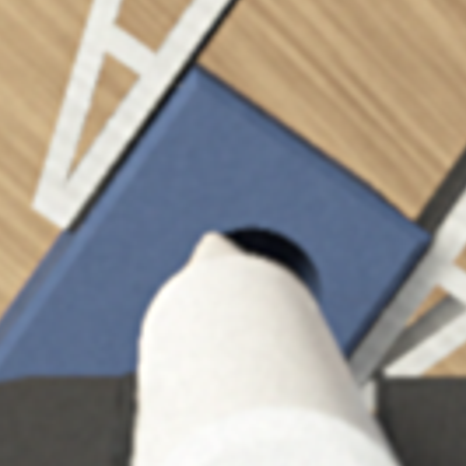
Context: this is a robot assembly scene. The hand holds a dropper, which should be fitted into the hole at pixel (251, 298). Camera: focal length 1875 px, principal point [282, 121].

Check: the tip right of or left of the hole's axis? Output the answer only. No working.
left
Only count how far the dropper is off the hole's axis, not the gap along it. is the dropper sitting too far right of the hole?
no
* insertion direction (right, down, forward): [-0.06, -0.07, 1.00]
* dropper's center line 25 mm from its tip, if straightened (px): [221, 284]
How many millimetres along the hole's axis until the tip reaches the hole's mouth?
Unclear from nearly end-on: probably 10 to 32 mm. A look from the side would settle it.
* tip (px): [213, 244]
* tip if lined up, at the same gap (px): [263, 338]
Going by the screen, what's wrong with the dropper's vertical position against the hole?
It's high
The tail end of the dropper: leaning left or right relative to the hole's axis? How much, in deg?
0°
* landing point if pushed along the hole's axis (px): [207, 215]
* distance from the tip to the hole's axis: 10 mm
